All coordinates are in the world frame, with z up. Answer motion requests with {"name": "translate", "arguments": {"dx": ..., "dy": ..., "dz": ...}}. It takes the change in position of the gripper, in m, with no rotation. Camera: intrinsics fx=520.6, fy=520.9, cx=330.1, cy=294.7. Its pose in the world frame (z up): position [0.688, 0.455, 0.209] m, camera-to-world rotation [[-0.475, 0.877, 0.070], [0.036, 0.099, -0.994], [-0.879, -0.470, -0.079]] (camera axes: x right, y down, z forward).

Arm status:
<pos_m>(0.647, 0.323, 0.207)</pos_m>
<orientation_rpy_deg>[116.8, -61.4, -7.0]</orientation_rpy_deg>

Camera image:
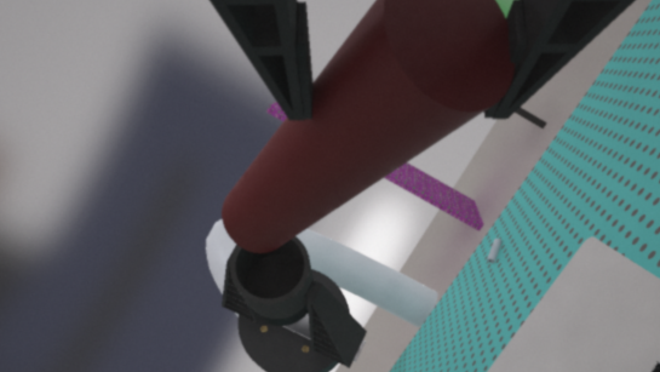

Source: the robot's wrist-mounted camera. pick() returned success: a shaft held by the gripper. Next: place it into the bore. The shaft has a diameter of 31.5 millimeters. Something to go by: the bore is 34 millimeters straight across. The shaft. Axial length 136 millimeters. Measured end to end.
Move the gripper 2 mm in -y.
{"name": "translate", "arguments": {"dx": 0.000, "dy": -0.002, "dz": 0.000}}

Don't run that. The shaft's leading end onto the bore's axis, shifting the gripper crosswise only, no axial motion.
{"name": "translate", "arguments": {"dx": 0.008, "dy": 0.004, "dz": -0.006}}
